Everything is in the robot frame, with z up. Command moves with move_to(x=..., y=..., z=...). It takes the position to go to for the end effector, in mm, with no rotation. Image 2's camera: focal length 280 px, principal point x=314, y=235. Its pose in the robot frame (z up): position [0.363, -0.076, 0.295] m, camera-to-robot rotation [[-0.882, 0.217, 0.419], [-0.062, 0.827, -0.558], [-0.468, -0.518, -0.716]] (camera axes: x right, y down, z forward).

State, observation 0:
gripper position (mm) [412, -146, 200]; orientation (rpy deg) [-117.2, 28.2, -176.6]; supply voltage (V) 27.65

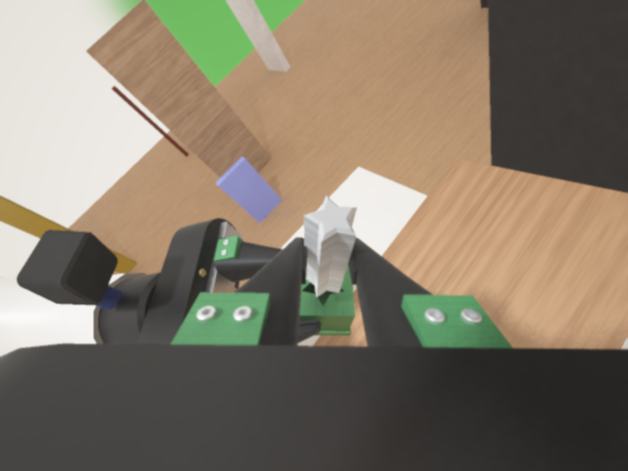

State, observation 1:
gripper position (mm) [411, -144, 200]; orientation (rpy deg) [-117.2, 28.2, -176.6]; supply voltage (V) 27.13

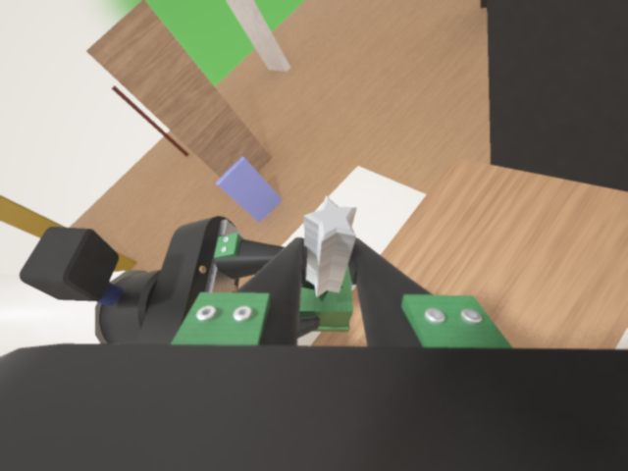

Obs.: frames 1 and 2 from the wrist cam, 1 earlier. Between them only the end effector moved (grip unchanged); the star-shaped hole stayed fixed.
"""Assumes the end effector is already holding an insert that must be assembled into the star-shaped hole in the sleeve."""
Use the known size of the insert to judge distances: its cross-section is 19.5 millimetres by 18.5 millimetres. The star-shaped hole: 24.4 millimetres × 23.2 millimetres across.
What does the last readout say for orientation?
[-117.2, 28.2, -176.6]

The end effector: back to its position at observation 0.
move_to(x=412, y=-146, z=200)
